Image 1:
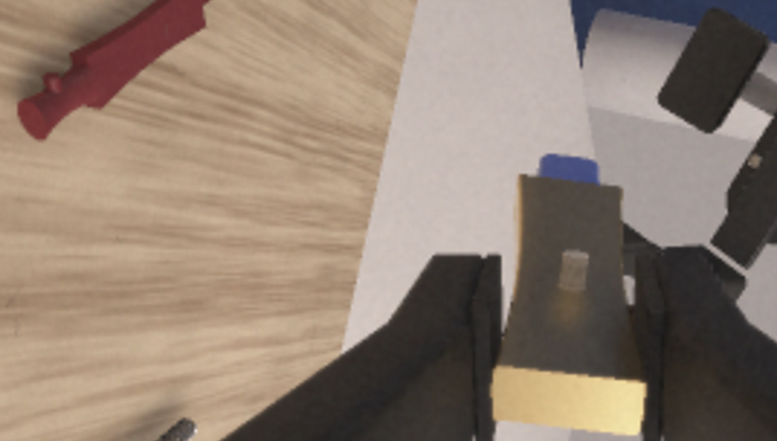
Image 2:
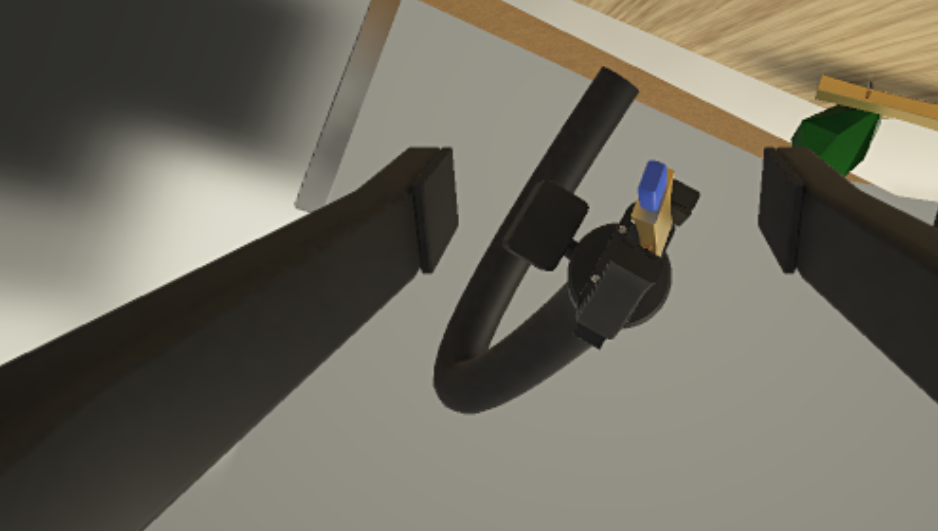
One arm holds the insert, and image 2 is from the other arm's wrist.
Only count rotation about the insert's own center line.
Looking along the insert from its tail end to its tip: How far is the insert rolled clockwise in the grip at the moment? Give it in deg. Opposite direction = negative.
8
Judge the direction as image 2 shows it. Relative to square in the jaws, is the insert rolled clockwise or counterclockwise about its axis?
Counterclockwise
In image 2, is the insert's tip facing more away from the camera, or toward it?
Toward
